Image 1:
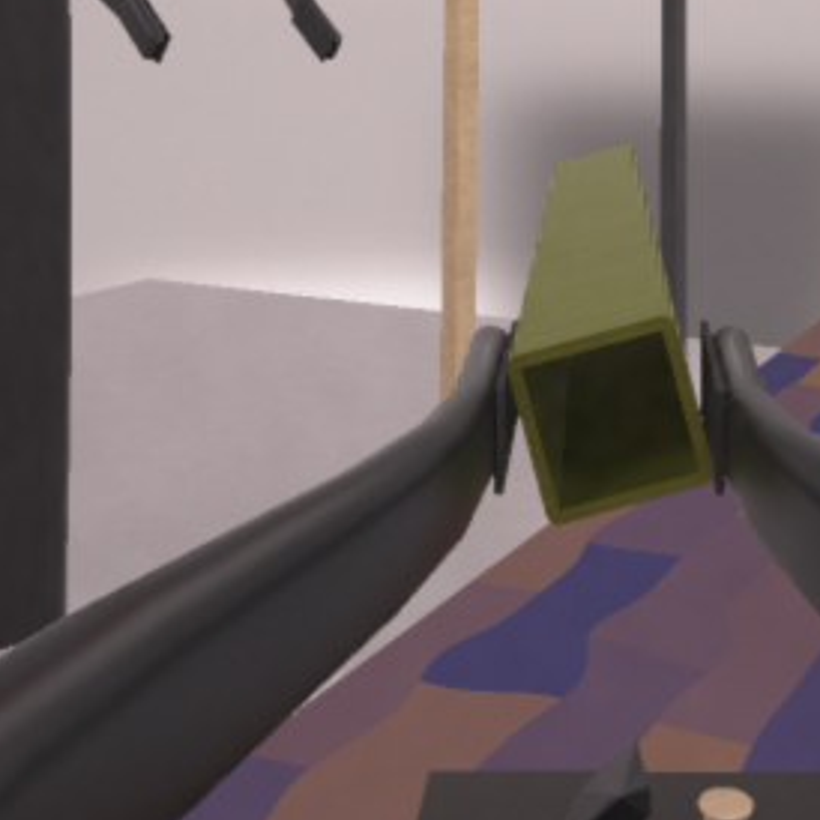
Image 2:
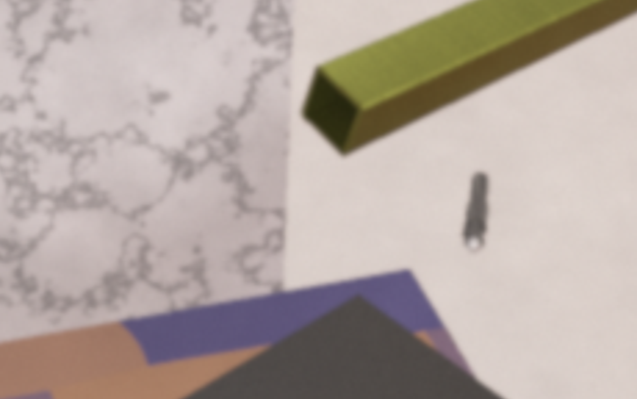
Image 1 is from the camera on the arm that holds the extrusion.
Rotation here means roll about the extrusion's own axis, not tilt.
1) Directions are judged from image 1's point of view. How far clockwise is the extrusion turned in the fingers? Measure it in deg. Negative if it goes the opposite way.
-15
